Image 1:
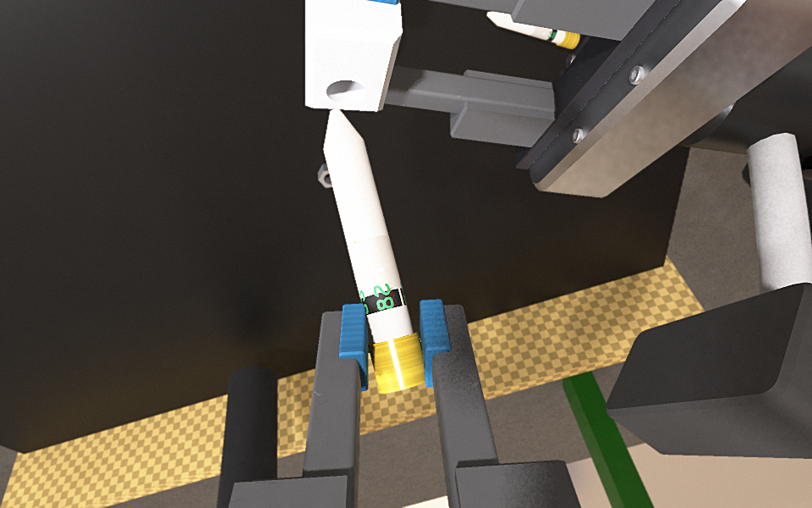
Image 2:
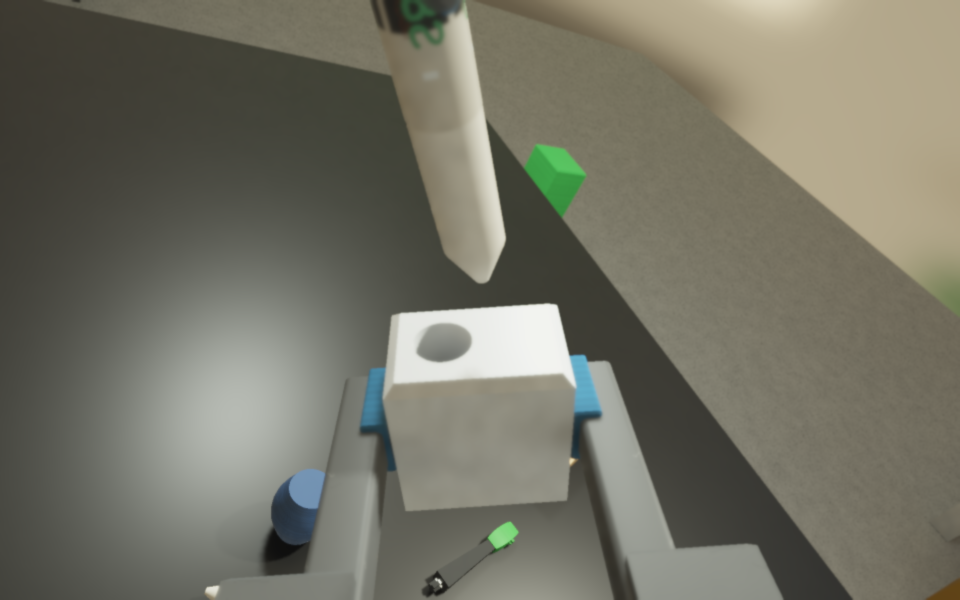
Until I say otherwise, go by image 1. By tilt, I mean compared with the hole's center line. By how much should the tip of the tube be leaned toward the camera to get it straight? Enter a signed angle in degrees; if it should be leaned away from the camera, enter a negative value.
-8°
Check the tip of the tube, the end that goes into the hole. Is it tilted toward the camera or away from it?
Toward the camera
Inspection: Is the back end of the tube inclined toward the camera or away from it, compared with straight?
The back end is inclined 8° away from the camera.
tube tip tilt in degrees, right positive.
-12
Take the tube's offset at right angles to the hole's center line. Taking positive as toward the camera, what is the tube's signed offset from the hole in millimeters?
+9.0 mm
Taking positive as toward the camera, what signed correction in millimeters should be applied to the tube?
-9.0 mm
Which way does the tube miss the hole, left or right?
left
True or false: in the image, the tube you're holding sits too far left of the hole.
True
